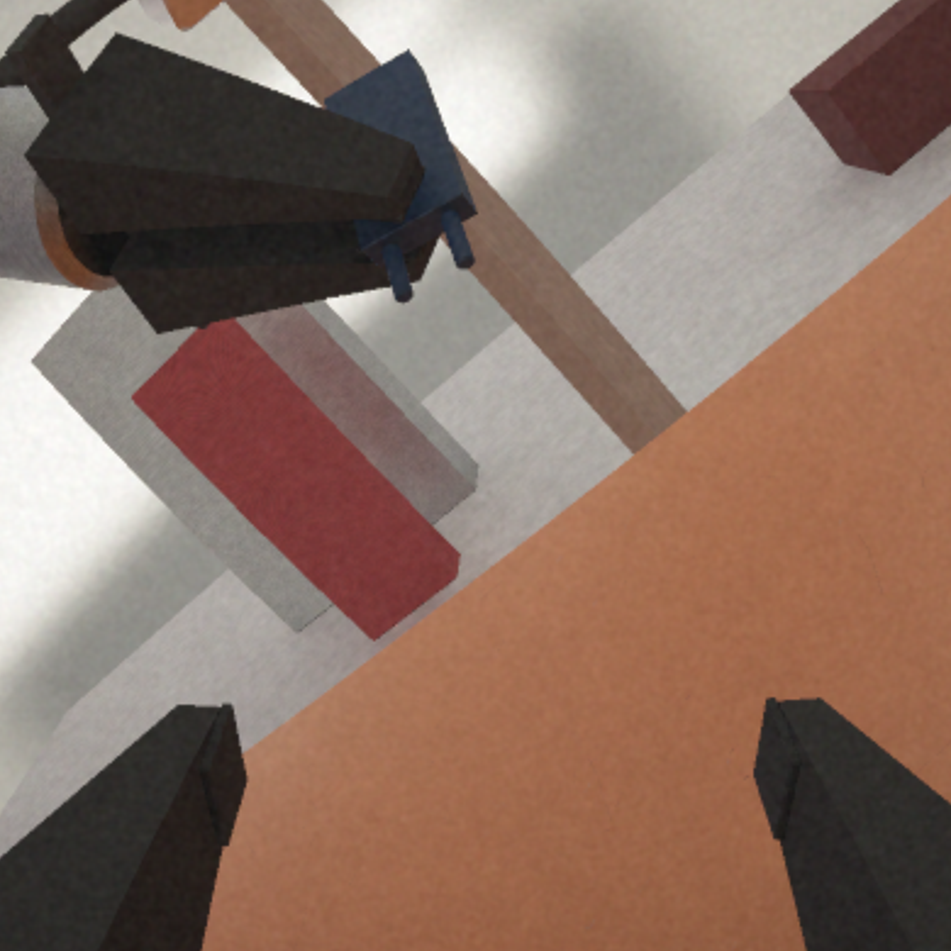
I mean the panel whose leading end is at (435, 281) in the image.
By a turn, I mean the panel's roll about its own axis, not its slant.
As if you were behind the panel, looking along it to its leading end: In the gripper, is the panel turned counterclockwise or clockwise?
Clockwise
